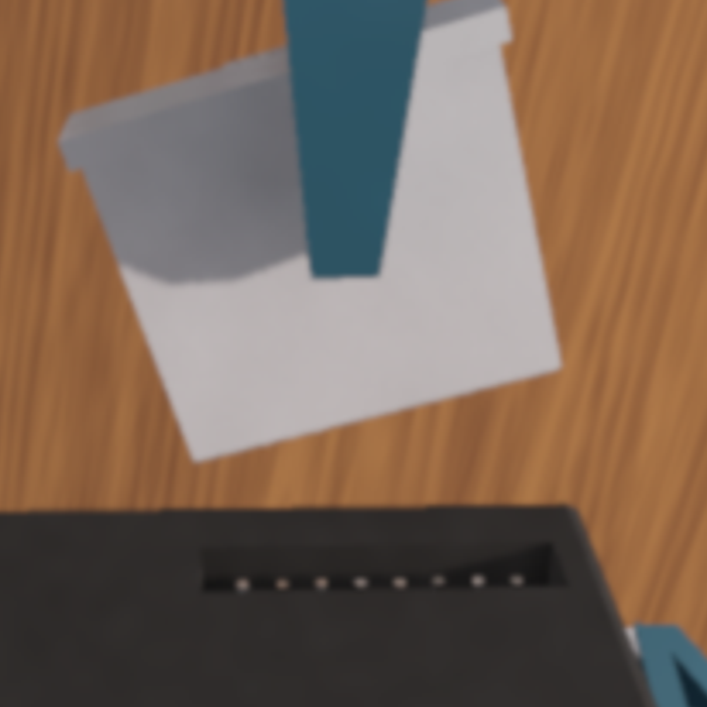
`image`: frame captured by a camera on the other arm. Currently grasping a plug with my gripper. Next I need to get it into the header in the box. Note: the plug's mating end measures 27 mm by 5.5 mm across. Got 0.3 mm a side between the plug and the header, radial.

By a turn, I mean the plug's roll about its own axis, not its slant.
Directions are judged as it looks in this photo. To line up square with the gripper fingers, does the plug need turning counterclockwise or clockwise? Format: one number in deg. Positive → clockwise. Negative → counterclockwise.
2

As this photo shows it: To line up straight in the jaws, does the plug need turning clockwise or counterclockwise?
Clockwise

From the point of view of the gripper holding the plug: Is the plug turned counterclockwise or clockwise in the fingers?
Counterclockwise
